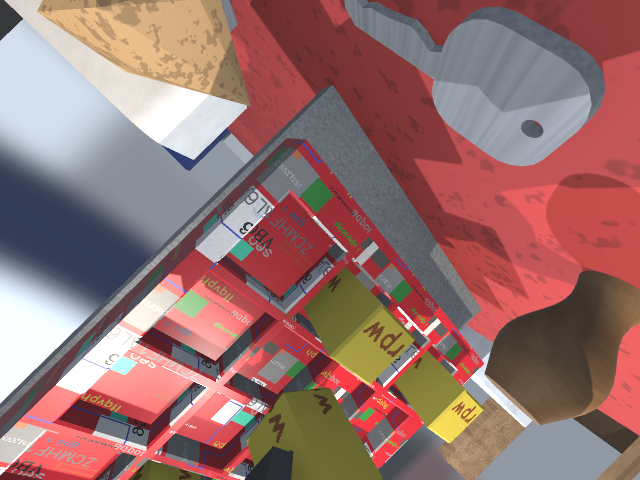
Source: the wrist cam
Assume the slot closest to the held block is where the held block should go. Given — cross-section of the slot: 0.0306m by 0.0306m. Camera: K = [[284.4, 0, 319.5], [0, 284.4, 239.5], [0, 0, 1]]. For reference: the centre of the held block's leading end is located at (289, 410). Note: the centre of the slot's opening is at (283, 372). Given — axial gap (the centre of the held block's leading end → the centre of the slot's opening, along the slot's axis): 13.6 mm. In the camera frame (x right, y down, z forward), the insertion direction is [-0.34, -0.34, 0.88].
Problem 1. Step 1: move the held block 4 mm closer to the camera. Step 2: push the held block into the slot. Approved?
No. Swing the held block's tail end 8° left and 16° closer to the camera, pivoting on its leading end. Roll it 16° clockwise, as seen from its tail end. Then make that move, and guide it straight in.
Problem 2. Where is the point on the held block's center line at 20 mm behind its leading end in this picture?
(316, 471)
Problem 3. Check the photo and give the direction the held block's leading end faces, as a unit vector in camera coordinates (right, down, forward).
[-0.50, -0.53, 0.69]
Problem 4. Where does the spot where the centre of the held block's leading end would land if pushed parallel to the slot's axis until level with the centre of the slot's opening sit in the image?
(281, 381)
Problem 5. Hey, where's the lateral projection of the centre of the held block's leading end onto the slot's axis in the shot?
(292, 401)
